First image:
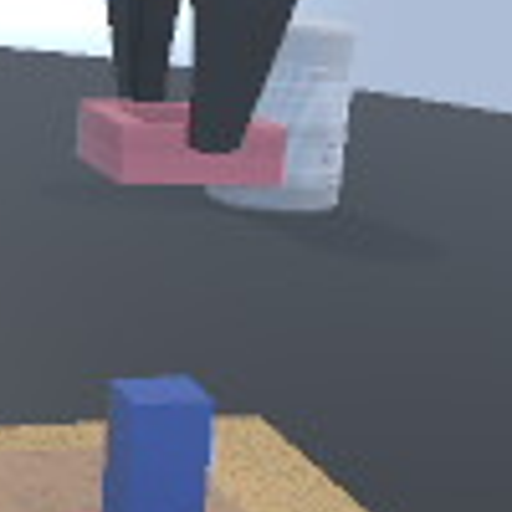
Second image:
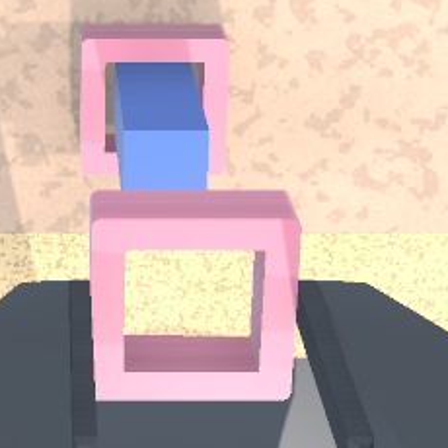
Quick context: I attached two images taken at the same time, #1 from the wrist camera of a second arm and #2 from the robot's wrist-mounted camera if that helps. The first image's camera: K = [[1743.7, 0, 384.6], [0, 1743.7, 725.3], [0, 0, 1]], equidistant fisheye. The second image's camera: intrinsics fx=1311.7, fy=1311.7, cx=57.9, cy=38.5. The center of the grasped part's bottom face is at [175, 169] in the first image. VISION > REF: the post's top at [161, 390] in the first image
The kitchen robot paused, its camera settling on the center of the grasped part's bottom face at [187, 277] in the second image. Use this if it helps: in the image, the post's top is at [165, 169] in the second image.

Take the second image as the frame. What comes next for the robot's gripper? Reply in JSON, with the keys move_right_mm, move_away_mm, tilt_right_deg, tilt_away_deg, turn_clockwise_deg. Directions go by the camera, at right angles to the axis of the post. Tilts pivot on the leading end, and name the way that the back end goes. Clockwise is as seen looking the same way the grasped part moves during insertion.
{"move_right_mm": -0.1, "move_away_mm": 0.4, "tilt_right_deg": 0, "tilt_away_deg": 0, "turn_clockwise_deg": 0}
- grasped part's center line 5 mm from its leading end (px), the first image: [179, 131]
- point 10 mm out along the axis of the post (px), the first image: [166, 318]
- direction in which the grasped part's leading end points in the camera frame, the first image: [-0.12, 0.88, 0.46]
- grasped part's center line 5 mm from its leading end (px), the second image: [191, 300]
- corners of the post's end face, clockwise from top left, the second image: [123, 130], [209, 130], [206, 207], [122, 207]
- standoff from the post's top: 30.1 mm
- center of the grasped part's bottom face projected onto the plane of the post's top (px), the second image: [165, 166]
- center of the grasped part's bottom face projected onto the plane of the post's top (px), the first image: [157, 390]
